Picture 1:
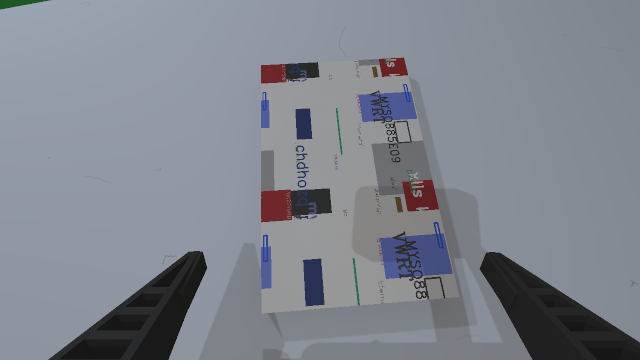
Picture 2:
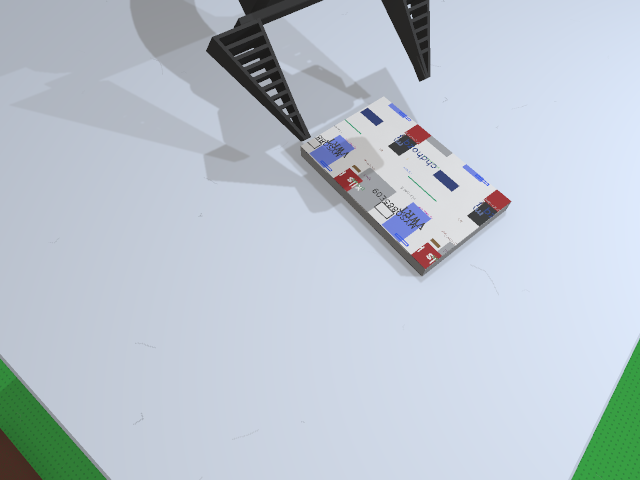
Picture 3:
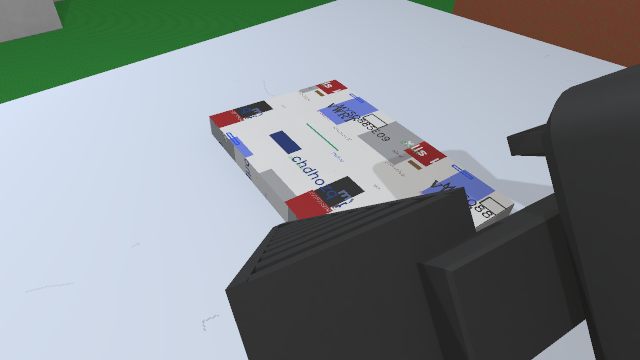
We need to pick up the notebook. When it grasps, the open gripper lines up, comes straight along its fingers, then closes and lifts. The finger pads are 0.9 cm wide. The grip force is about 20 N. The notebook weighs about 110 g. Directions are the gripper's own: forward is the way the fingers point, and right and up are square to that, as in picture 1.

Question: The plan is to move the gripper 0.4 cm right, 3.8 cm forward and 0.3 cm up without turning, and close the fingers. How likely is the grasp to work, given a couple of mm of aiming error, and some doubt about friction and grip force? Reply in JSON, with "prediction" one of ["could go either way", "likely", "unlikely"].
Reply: {"prediction": "likely"}

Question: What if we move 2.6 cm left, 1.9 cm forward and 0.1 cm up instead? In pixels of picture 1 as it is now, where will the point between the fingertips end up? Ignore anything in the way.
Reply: (281, 225)

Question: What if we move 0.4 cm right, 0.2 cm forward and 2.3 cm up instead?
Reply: (359, 208)

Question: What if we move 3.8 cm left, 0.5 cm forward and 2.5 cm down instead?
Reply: (253, 294)

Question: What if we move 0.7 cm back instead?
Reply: (345, 274)
